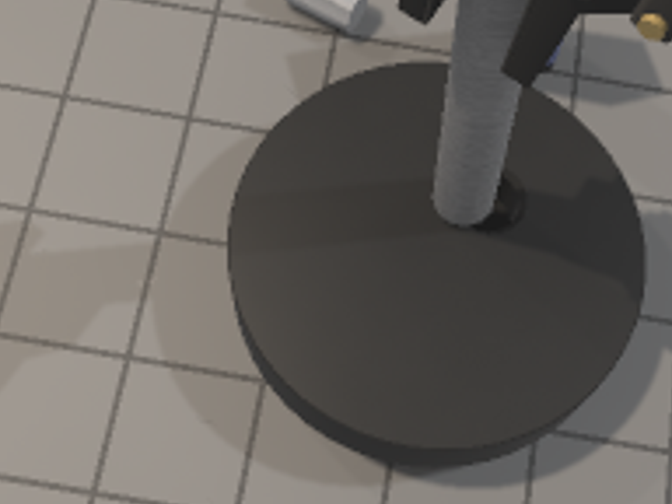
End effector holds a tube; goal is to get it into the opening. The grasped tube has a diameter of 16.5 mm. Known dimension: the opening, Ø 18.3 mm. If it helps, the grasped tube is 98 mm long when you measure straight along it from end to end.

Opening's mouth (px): [487, 198]
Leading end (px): [463, 198]
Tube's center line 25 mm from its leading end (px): [472, 149]
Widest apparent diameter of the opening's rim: 67 px
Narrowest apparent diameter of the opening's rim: 60 px
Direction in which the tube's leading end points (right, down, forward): [-0.01, 0.40, 0.92]
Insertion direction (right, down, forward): [-0.06, 0.34, 0.94]
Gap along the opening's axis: 2.5 mm
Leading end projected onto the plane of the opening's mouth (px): [462, 202]
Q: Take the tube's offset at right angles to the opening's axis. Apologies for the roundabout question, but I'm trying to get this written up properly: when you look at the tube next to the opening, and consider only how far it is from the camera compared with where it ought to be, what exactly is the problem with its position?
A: It's too close to the camera
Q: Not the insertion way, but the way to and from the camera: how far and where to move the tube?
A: 3.4 mm farther from the camera
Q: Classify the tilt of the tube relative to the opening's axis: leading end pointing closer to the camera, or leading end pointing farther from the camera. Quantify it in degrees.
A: 2° closer
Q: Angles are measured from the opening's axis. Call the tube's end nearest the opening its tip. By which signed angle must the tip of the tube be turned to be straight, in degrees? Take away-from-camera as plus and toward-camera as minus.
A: +2°
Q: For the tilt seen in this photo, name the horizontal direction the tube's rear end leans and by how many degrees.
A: Left, 4°
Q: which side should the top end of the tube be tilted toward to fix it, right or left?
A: right
